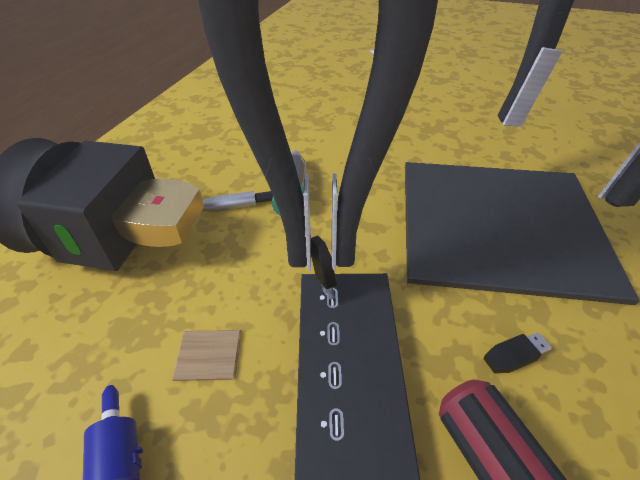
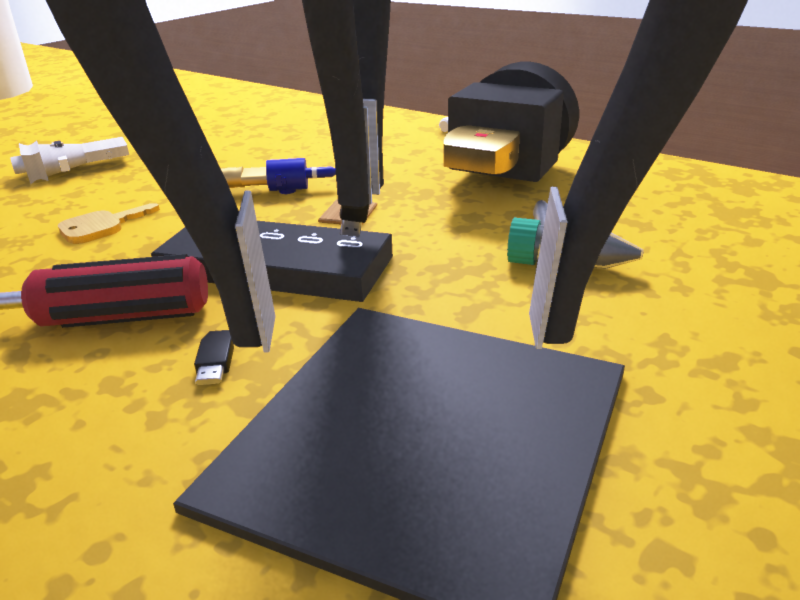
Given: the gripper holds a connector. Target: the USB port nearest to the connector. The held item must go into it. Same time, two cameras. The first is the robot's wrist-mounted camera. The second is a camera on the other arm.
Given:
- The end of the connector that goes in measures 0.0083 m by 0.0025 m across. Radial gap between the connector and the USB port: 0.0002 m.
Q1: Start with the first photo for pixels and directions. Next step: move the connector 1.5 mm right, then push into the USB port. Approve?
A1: No. Swing the connector's rear end 9.4 degrees right and 11.6 degrees closer to the camera, pivoting on its bottom. Turn it 25.8 degrees clockwise, as seen from its rear end. Then make that move, and slide it straight in.
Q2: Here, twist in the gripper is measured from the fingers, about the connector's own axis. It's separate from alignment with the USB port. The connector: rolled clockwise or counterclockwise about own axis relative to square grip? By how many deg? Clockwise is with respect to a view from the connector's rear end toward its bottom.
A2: counterclockwise, 24.9 degrees
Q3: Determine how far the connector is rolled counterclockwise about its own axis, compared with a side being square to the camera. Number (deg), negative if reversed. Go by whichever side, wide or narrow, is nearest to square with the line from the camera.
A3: 18.5
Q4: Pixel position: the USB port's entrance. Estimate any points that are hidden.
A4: (332, 297)
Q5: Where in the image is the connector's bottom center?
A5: (328, 294)
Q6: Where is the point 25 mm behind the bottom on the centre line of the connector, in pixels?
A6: (318, 245)
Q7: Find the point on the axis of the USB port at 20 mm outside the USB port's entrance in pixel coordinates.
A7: (332, 266)
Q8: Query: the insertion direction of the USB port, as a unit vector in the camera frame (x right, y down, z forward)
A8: [0.01, 0.71, 0.71]
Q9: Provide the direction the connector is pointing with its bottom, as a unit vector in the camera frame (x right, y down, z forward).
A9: [0.17, 0.82, 0.54]
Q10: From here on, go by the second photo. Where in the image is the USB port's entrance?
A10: (349, 243)
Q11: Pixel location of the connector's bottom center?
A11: (349, 235)
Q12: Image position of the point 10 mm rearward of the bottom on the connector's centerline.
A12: (353, 212)
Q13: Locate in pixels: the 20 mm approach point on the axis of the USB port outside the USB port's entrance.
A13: (345, 197)
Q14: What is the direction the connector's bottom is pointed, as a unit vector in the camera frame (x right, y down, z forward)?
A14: [-0.21, 0.88, 0.42]
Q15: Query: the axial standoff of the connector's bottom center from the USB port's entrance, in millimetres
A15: 3.1 mm
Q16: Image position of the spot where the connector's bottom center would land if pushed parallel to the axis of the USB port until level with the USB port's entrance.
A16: (350, 242)
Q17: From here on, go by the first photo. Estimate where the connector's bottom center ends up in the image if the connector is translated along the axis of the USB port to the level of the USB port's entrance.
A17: (328, 298)
